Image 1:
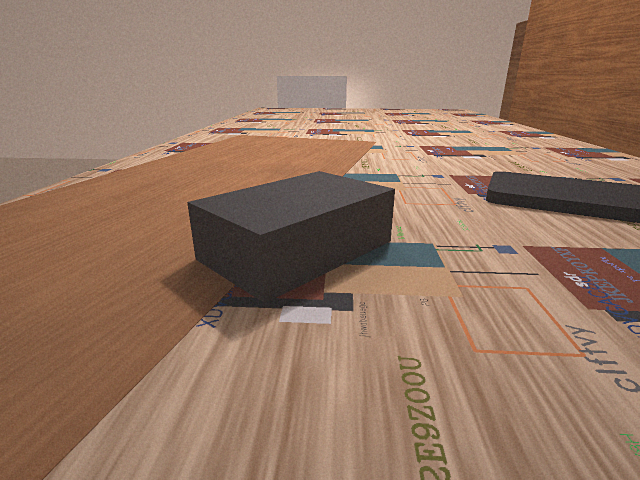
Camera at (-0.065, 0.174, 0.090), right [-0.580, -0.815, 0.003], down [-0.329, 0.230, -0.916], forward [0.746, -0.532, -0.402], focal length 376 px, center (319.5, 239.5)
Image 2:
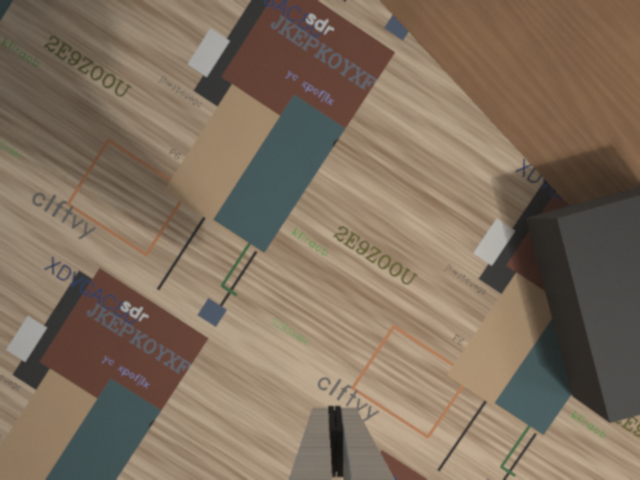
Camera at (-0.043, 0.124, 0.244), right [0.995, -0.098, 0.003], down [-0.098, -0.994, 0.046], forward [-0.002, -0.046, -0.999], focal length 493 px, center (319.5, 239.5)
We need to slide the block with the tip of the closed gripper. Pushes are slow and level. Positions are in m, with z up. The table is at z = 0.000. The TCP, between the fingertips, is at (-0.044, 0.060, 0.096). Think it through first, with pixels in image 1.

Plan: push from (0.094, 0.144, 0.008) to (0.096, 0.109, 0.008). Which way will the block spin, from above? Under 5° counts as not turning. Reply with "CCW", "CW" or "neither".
Center of mass: (297, 223)
Path: (166, 274) to (237, 253)
Looking along the push, its line passes 0.001 m left of the center of mass.
That leaves almost no lever to turn it.
Answer: neither
